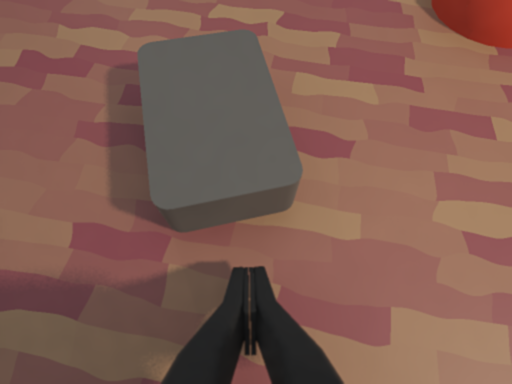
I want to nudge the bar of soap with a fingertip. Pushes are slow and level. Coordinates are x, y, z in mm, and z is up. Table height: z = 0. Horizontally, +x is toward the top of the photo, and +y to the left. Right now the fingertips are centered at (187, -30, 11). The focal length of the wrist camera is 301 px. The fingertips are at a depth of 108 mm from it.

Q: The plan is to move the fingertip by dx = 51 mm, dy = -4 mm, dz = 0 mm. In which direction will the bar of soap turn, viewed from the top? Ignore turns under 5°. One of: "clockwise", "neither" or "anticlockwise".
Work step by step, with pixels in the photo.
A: The push goes from (249, 284) to (260, 162).
In the photo, it goes mostly up.
The center of mass is at (214, 124).
The push's line passes right of the center of mass.
Pushing up, right of the center of mass, turns it counterclockwise.
Answer: anticlockwise

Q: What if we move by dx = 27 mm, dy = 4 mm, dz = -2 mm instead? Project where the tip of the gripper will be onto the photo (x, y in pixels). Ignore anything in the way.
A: (239, 216)

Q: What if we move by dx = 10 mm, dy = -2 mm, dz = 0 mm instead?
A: (253, 255)

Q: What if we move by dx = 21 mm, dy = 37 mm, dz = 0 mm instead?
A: (154, 227)

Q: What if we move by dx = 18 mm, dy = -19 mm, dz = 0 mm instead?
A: (298, 235)
